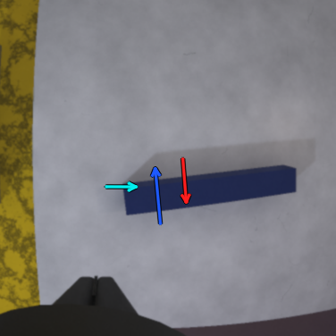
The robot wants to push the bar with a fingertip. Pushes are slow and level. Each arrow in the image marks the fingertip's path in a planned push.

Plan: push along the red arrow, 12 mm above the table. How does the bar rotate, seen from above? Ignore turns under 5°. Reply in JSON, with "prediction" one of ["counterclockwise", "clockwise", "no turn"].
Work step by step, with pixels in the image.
The push goes from [182, 158] to [186, 202].
In the image, it goes mostly down.
The center of mass is at [213, 188].
The push's line passes left of the center of mass.
Pushing down, left of the center of mass, turns it counterclockwise.
Answer: {"prediction": "counterclockwise"}
